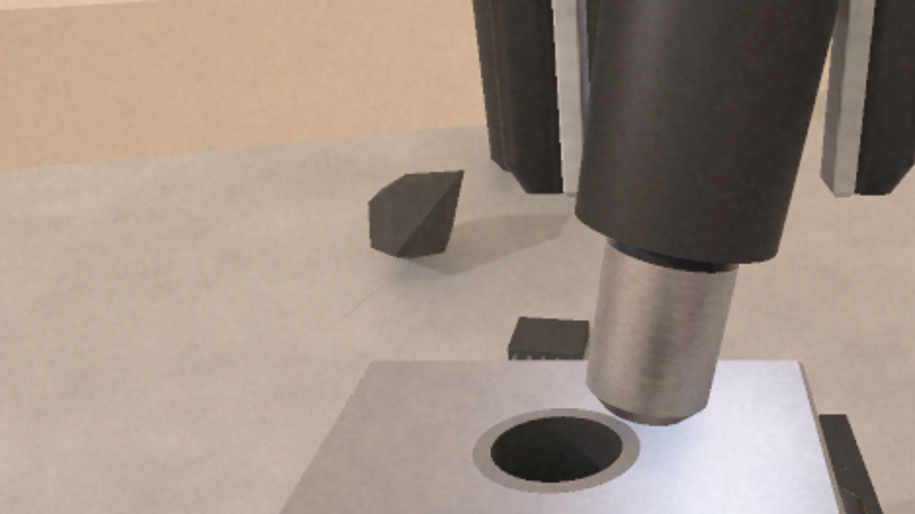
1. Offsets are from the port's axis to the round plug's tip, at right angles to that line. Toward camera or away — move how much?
4 mm toward the camera.

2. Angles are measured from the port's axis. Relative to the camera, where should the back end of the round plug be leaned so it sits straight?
Toward the camera

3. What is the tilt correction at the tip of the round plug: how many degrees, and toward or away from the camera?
2° away from the camera

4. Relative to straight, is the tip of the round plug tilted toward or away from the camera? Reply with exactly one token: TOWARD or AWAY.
TOWARD

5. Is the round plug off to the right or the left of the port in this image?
The right

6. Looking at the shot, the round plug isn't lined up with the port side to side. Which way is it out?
Right

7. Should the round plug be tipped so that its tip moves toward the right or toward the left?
Its tip should move toward the right.

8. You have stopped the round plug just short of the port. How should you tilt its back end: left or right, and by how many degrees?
Left, 11°
